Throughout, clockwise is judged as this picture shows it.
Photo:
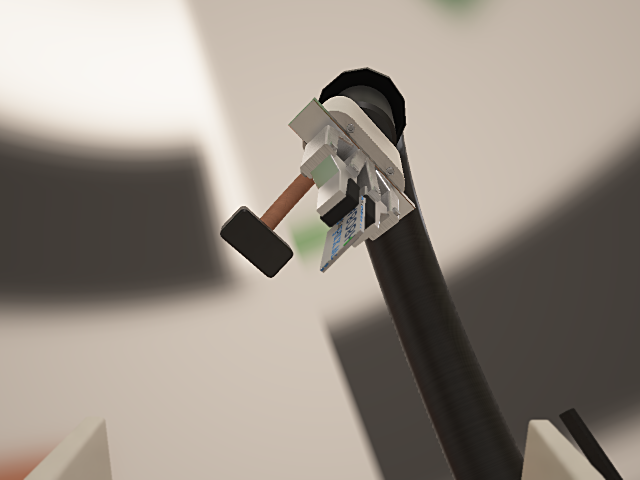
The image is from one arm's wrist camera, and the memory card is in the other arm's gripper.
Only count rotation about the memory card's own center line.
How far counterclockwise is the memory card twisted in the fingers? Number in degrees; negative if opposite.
+7.2

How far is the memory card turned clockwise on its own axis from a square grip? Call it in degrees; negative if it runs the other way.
-7.2
